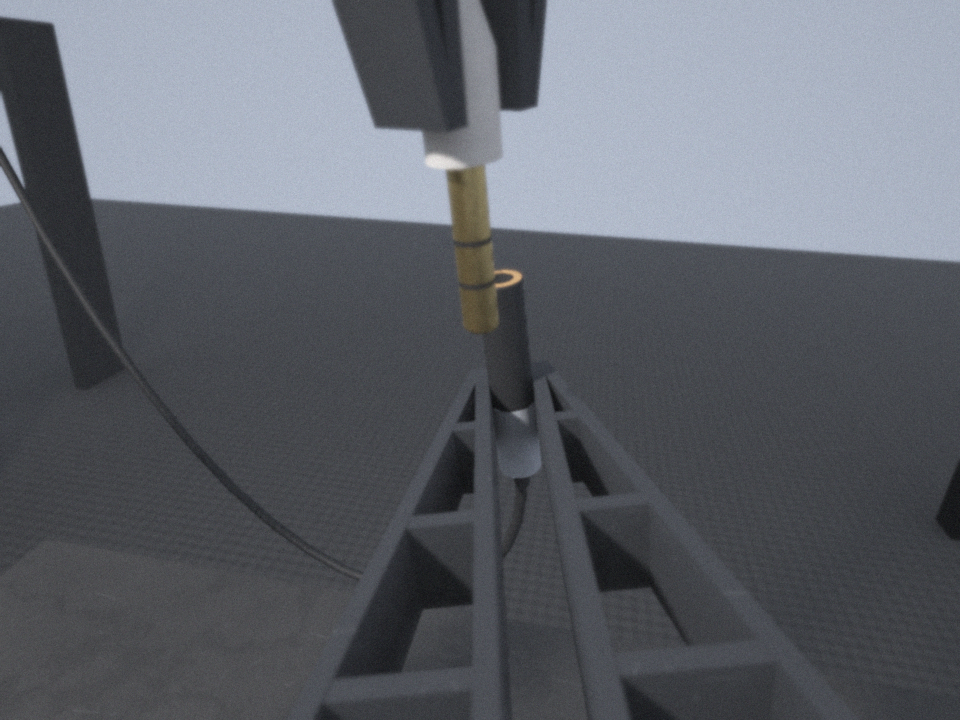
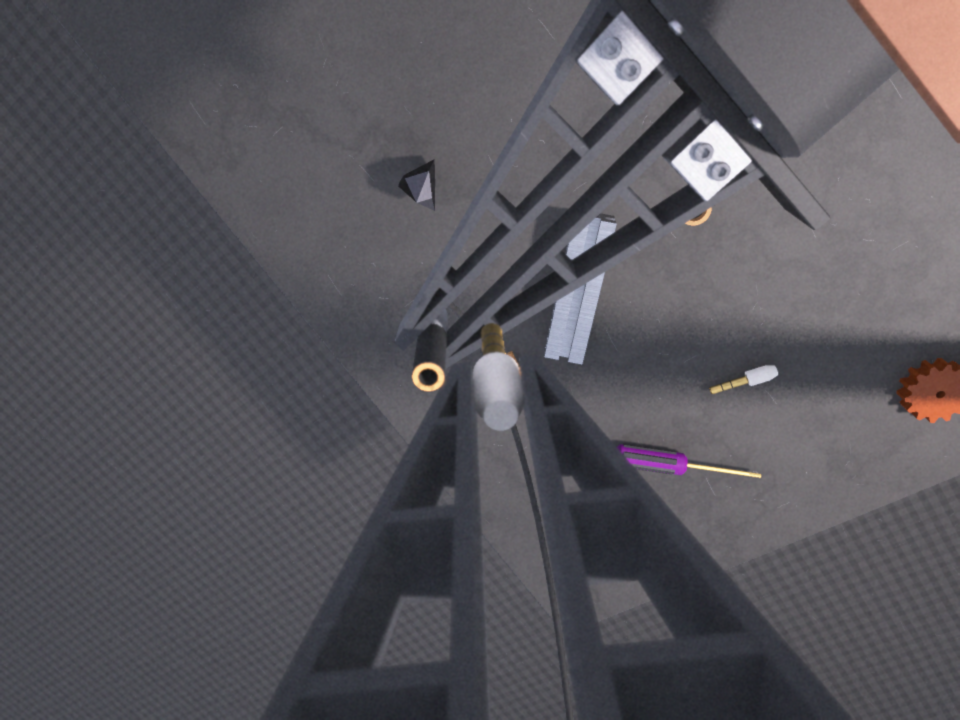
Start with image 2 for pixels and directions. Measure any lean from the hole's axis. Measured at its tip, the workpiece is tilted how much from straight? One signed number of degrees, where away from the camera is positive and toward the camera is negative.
+2°
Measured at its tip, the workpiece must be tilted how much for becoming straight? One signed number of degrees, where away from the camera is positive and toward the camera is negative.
-2°
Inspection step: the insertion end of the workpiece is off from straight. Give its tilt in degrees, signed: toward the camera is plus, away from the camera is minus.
-2°
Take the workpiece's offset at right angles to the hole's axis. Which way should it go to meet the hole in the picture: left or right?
Left
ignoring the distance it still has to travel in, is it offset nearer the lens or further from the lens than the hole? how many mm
nearer the lens, 16.1 mm
